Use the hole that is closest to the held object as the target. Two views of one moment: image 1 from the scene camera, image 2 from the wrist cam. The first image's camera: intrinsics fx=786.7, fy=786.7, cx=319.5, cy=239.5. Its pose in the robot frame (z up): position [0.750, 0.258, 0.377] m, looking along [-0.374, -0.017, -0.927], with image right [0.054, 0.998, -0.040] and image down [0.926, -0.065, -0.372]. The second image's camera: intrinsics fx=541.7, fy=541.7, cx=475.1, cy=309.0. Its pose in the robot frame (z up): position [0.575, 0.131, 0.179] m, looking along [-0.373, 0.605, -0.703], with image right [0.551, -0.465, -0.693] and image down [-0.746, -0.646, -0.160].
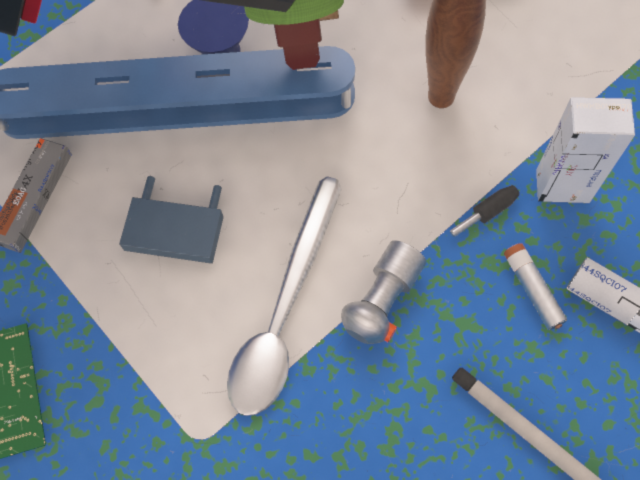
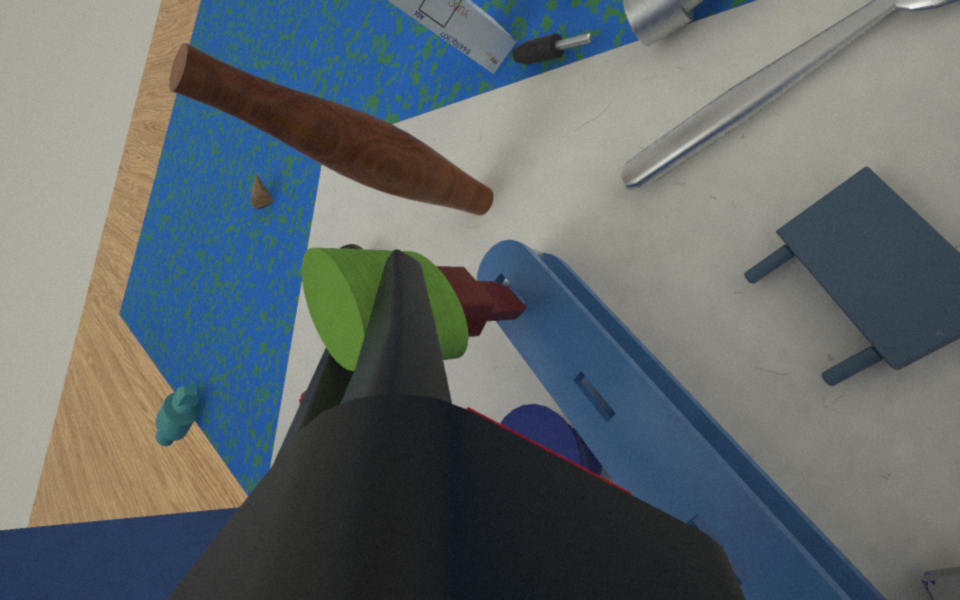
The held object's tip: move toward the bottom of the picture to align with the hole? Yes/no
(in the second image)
No
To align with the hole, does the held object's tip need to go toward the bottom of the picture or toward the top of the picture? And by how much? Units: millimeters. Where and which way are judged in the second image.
Up, 2 mm
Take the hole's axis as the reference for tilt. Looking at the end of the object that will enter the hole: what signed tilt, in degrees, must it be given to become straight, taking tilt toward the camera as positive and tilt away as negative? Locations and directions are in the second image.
-4°
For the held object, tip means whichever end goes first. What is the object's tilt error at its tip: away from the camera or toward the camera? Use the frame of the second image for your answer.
The tip is off by 4° toward the camera.
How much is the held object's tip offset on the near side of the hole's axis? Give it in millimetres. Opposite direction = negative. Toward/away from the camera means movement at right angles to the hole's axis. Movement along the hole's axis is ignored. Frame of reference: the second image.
5
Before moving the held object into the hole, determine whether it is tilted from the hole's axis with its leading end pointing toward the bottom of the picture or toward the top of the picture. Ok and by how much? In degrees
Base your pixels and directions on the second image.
Up, 12°
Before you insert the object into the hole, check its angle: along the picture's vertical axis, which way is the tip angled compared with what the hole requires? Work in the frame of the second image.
Up
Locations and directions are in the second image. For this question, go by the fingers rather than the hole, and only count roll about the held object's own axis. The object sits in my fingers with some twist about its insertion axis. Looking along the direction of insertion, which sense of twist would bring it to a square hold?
Clockwise
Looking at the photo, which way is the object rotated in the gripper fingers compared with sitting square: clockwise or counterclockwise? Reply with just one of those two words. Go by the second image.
counterclockwise
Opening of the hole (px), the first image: (313, 66)
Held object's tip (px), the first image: (303, 66)
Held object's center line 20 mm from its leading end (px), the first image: (299, 37)
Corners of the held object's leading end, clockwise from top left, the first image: (292, 66), (315, 63), (315, 67), (292, 70)
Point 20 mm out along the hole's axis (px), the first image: (312, 43)
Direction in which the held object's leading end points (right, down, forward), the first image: [0.10, 0.56, 0.82]
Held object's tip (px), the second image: (515, 299)
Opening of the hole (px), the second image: (509, 291)
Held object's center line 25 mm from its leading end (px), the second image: (463, 301)
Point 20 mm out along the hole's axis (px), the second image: (472, 281)
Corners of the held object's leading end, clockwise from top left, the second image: (508, 287), (526, 306), (523, 312), (505, 292)
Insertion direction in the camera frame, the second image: [0.69, 0.16, 0.70]
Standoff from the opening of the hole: 1 mm
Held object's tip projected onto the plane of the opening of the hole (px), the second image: (517, 299)
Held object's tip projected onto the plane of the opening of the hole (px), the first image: (304, 67)
